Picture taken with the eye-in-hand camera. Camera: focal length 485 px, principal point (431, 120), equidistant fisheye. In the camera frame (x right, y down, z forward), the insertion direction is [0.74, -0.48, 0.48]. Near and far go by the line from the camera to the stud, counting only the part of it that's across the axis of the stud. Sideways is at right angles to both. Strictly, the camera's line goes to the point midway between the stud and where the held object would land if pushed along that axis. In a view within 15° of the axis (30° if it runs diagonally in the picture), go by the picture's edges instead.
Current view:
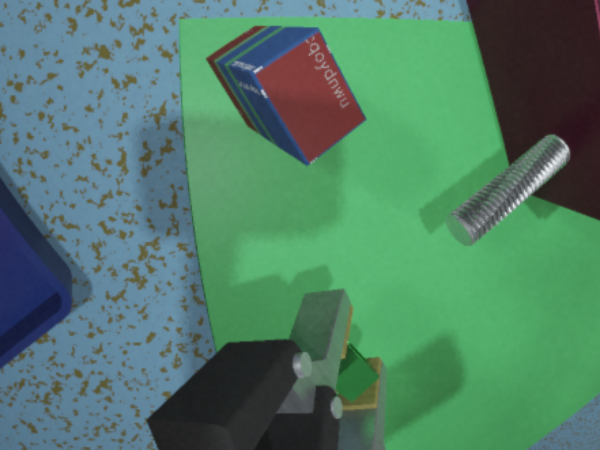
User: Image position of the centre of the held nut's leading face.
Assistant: (351, 346)
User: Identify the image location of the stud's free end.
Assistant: (458, 231)
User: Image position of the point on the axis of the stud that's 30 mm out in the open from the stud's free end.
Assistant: (378, 293)
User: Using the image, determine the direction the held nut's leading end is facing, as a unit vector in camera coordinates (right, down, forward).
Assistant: [0.71, -0.61, 0.37]
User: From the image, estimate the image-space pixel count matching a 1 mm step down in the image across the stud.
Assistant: 3.4
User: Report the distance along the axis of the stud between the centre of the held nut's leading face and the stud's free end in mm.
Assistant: 45.0 mm
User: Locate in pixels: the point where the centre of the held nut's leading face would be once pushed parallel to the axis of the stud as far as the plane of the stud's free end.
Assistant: (474, 248)
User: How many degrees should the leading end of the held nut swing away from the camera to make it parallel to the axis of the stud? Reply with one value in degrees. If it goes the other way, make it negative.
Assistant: 9
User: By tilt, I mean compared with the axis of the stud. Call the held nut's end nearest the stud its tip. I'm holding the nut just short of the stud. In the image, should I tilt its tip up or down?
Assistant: Down
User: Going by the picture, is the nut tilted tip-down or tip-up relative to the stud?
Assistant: tip-up
